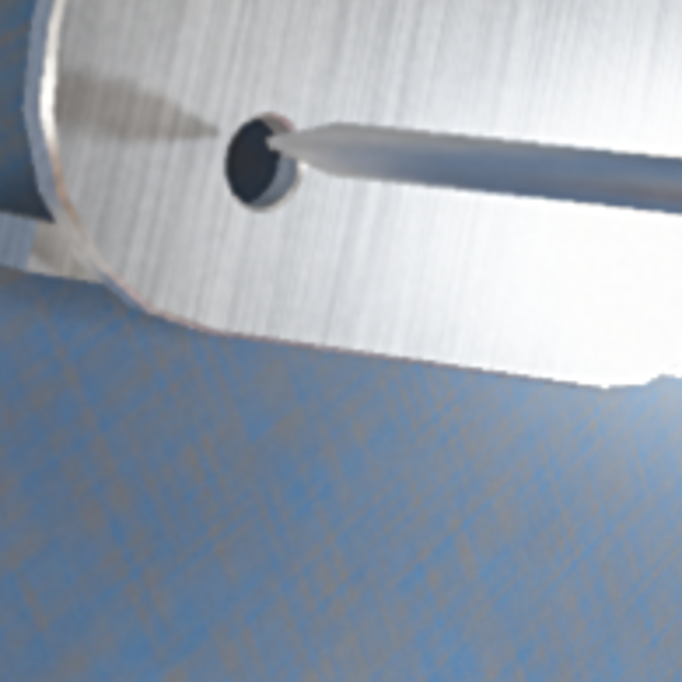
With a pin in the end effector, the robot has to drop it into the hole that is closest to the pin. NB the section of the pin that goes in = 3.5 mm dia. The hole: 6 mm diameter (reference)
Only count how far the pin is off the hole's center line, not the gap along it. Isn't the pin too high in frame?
Yes

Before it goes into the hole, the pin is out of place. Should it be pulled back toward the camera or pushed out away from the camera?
Pushed out

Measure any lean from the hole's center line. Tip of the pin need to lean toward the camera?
No

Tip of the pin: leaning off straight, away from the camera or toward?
Toward

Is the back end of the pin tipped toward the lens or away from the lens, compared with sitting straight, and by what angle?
Away from the lens, 14°
